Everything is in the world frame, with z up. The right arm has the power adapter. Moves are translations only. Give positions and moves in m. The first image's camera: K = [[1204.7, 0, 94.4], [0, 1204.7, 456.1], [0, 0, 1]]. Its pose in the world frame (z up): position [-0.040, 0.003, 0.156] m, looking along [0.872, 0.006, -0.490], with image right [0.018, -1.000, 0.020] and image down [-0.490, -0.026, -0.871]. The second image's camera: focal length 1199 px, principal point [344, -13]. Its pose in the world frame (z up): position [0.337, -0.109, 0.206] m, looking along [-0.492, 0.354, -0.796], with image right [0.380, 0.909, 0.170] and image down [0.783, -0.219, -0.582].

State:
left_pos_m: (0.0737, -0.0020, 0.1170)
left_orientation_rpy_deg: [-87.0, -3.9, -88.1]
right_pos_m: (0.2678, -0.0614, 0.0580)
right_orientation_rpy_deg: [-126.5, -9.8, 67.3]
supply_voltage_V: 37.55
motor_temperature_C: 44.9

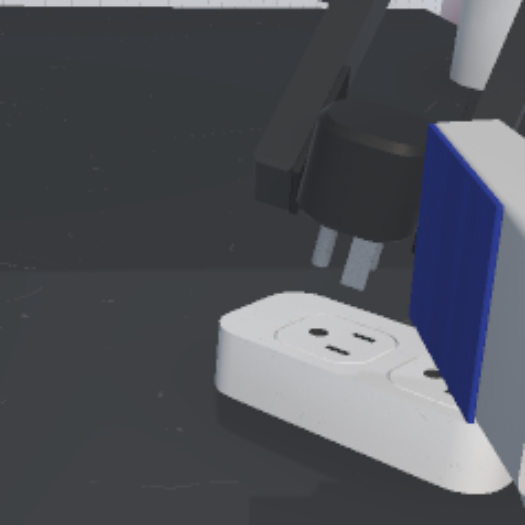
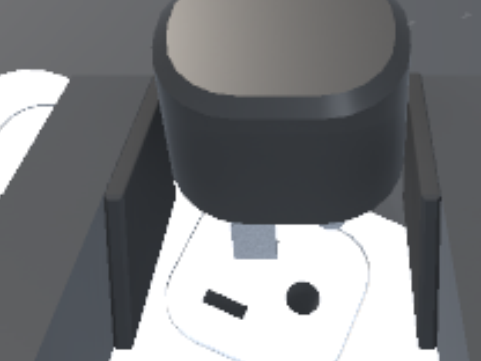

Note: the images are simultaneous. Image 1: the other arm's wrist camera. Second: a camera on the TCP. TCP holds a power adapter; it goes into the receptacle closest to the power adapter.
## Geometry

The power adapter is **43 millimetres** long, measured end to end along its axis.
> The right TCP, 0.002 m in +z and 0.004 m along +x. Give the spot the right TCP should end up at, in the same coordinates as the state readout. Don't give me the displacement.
(0.2718, -0.0614, 0.0600)
